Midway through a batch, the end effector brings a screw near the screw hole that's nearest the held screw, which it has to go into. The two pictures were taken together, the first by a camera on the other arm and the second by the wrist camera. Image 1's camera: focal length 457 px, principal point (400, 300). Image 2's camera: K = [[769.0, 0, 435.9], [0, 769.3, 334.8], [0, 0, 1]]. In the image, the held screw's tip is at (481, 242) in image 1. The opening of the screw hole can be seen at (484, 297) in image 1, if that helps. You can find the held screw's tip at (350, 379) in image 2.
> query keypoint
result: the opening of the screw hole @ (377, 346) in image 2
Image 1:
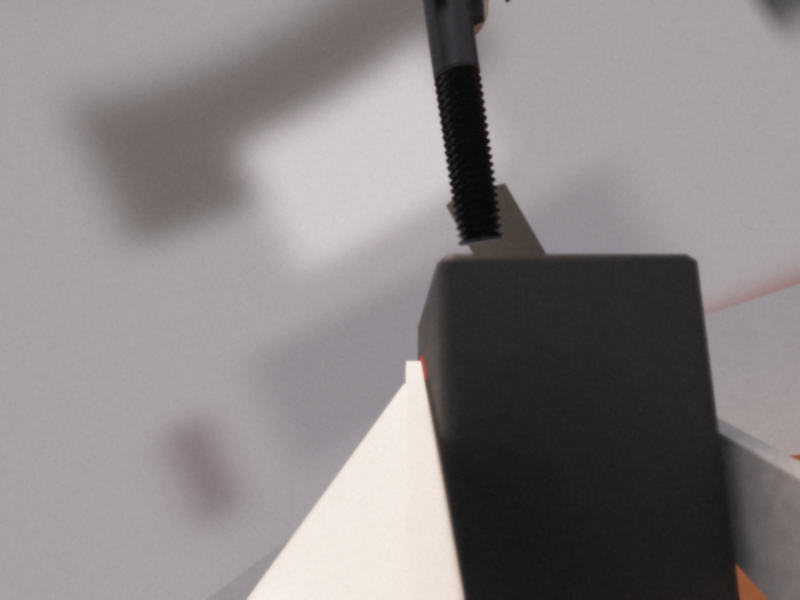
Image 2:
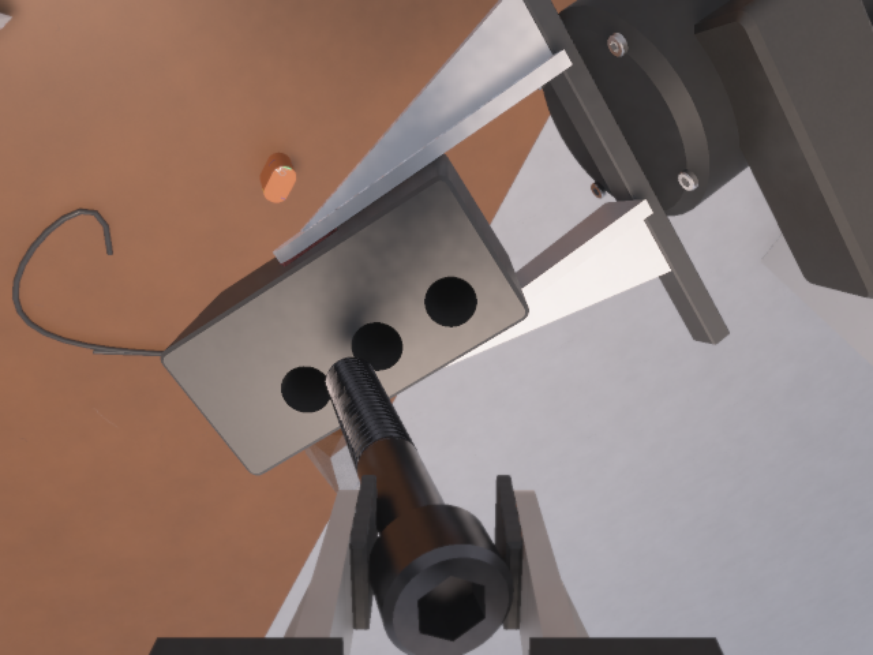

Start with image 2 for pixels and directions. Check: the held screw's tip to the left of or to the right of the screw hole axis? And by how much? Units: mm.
Left, 3.6 mm
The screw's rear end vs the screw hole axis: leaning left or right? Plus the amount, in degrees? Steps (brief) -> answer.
Tip at (350, 379)
50 mm back along its center line: (412, 520)
If it were straight, that would be at (310, 524)
The difference has a component of 98.7 px right
At about 7.57 px/mm, that's 98.7 / 7.57 = 13.0 mm
Its rear end leans asin(13.0 / 50) = 15° that way, so its tip points left
So: Right, 15°
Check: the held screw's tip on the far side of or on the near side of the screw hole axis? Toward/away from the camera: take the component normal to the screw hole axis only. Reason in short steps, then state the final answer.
Image 2: tip at (350, 379), screw hole at (377, 346)
Image 1: tip at (481, 242), screw hole at (484, 297)
Let g be the gap along the axis, d the offset away from image 2's camera, and s the offset to the right in image 2
s ≈ -3.6 mm
In image 2 it looks 7.2 mm out along the axis: 0.35 g + 0.94 d + 0.03 s = 7.2
In image 1 it looks 11.8 mm out along the axis: 0.98 g - 0.11 d + 0.15 s = 11.8
Solving: g = 12.9 mm, d = 3.0 mm
So: Far side
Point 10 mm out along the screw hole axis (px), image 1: (482, 248)
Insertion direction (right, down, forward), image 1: [0.00, 0.98, -0.19]
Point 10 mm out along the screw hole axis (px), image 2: (373, 364)
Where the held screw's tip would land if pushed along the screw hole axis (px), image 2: (356, 356)
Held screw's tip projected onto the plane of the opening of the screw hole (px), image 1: (483, 302)
